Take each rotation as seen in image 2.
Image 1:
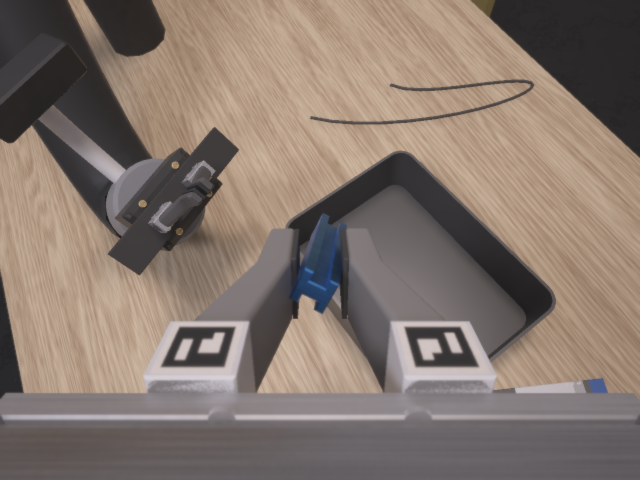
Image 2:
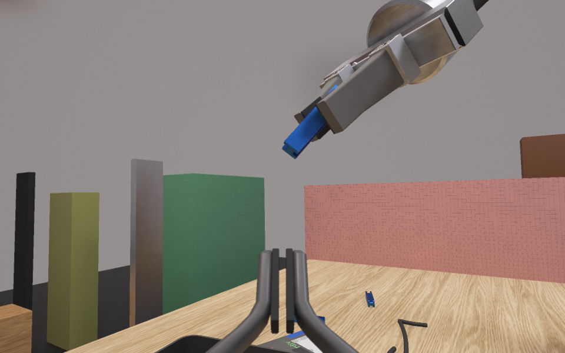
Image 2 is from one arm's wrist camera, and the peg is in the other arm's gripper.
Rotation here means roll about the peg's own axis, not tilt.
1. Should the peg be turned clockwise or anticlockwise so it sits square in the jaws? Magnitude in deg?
26 deg clockwise

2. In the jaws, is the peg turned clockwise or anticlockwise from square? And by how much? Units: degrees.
26 deg anticlockwise
